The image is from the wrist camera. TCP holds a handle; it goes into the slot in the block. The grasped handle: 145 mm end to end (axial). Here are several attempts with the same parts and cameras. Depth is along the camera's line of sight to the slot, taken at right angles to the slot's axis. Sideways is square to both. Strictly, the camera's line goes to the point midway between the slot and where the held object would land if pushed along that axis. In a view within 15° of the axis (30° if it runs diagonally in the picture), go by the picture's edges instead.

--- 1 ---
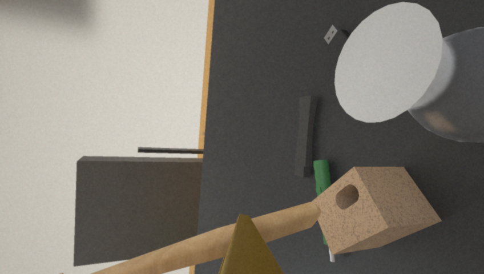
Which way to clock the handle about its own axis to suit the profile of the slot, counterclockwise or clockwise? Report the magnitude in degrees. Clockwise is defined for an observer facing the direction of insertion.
17° clockwise

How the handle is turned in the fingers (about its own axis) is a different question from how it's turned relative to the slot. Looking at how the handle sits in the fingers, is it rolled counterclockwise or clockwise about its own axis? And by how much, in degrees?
0°
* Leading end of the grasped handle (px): (316, 212)
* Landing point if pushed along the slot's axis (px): (346, 210)

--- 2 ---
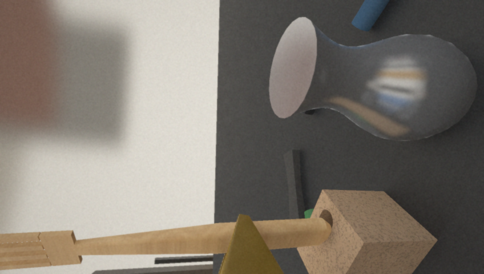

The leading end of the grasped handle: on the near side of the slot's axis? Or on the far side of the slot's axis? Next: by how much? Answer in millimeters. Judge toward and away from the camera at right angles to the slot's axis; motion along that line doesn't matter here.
2.8 mm to the near side

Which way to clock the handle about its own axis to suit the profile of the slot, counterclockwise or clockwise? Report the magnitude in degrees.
6° counterclockwise

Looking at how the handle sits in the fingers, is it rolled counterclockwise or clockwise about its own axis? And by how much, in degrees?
0°
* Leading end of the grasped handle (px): (326, 231)
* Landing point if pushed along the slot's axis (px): (327, 231)

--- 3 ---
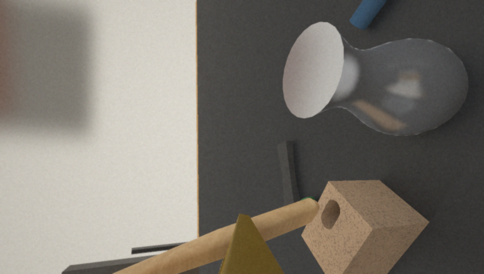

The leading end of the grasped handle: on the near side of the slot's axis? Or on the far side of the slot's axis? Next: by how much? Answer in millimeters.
2.3 mm to the near side

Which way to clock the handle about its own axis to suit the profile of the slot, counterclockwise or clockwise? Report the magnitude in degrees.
4° counterclockwise

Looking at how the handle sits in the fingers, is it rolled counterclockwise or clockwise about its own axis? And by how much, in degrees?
1° counterclockwise
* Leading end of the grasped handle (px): (314, 208)
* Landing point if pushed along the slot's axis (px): (331, 207)
